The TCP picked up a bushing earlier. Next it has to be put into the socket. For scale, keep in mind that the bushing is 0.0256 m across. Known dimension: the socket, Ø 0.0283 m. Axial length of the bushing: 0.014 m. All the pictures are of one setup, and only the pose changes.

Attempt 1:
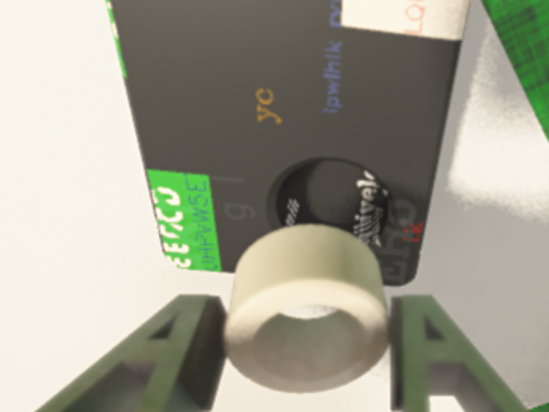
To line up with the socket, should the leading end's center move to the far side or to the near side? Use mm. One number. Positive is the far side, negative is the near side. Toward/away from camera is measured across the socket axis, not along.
7
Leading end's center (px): [309, 283]

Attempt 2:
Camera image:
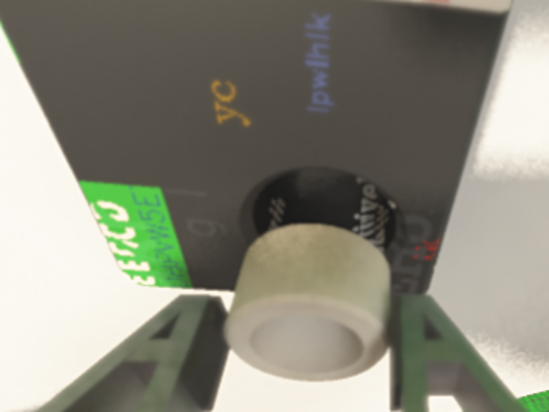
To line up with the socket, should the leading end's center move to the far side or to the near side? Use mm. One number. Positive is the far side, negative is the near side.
0
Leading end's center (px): [318, 275]

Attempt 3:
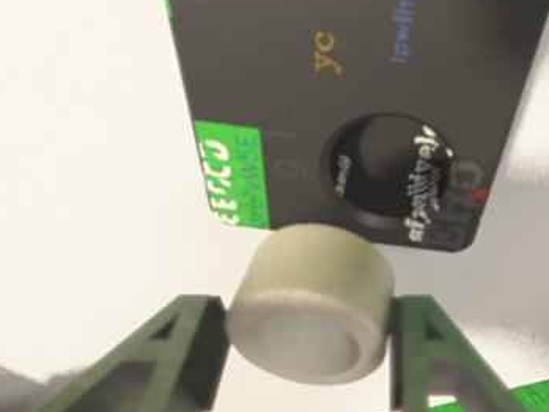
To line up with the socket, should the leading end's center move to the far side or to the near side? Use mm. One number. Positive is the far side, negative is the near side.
-2
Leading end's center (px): [324, 277]

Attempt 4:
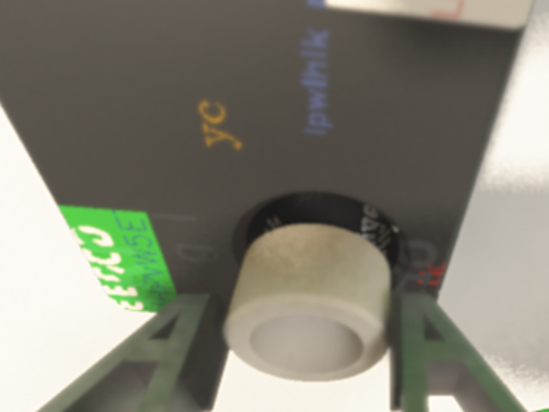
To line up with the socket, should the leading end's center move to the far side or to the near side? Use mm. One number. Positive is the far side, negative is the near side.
-1
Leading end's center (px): [317, 275]

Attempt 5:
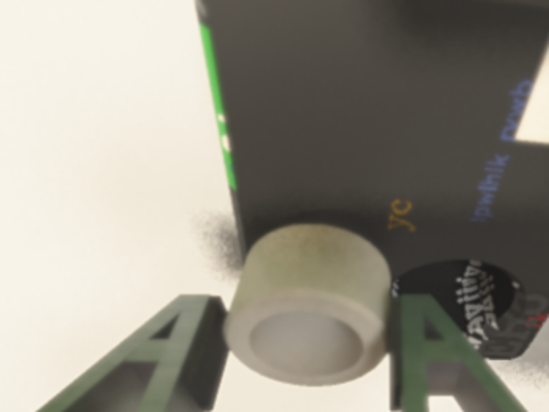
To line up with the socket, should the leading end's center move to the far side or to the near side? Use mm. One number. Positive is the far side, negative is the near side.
19
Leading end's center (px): [318, 278]

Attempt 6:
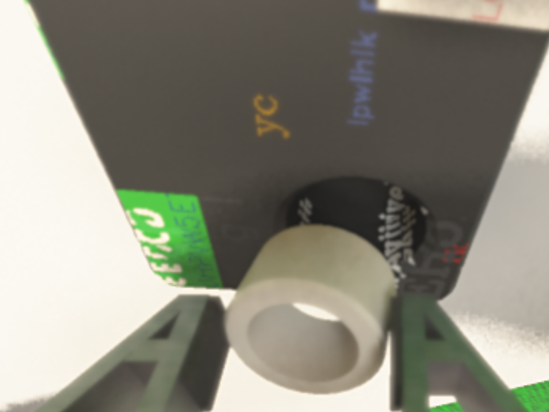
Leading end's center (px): [325, 284]
